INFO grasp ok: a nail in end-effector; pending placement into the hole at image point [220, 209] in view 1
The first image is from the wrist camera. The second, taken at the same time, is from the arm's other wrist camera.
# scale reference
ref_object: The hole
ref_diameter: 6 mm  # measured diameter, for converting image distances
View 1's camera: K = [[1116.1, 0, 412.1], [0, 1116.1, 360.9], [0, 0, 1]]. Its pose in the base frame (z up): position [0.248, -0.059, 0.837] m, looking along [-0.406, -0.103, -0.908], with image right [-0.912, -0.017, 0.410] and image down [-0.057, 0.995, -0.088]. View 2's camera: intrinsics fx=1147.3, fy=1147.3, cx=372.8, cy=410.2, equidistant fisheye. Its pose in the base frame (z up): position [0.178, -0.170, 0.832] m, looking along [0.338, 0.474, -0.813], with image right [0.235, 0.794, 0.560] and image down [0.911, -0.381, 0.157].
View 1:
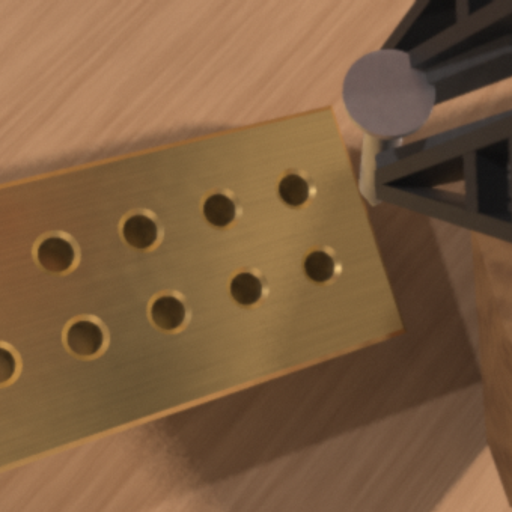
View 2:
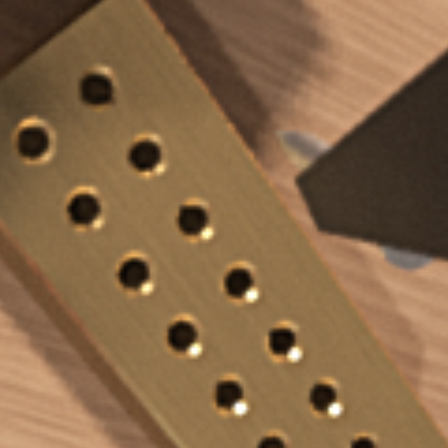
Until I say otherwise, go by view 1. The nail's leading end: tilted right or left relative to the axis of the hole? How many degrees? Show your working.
Leading end at (373, 203)
30 mm back along its center line: (386, 108)
If it were straight, that would be at (475, 145)
The difference has a component of 82.1 px left
At about 8.24 px/mm, that's 82.1 / 8.24 = 10.0 mm
Its rear end leans asin(10.0 / 30) = 19° that way, so its leading end points right
=> 19 degrees right
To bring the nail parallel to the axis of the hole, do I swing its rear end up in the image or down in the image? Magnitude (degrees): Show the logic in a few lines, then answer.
Leading end at (373, 203)
30 mm back along its center line: (386, 108)
If it were straight, that would be at (475, 145)
The difference has a component of 30.9 px up in the image
At about 8.79 px/mm, that's 30.9 / 8.79 = 3.5 mm
Its rear end leans asin(3.5 / 30) = 7° that way, so its leading end points down in the image
=> 7 degrees down
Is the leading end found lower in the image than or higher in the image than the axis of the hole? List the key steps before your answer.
Leading end at (373, 203), hole at (220, 209)
Gap along the axis ≈ 54.2 mm
Pushed straight in, it lands at (260, 268)
Its miss has a component of 56.0 px down in the image
Scale that way ≈ 5.49 px/mm
Offset = 56.0 / 5.49 = 10.2 mm
=> Lower
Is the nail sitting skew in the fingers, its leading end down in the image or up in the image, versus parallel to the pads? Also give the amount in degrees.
12 degrees down
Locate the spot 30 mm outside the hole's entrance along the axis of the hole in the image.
(270, 167)
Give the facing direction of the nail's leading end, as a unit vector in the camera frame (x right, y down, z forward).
[-0.08, 0.21, 0.97]
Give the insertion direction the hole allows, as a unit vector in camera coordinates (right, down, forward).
[-0.41, 0.09, 0.91]
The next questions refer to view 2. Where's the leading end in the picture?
(278, 132)
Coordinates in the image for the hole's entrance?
(85, 209)
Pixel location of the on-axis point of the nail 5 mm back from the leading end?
(296, 144)
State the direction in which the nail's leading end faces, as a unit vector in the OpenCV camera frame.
[-0.51, -0.49, 0.70]
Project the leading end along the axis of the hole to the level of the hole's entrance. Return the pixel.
(125, 149)
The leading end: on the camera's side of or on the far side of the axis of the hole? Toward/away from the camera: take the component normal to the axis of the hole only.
Far side
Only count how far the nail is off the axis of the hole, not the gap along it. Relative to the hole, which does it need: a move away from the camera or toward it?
toward
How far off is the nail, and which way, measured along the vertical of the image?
9.8 mm toward the top
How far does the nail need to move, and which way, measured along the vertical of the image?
9.8 mm toward the bottom
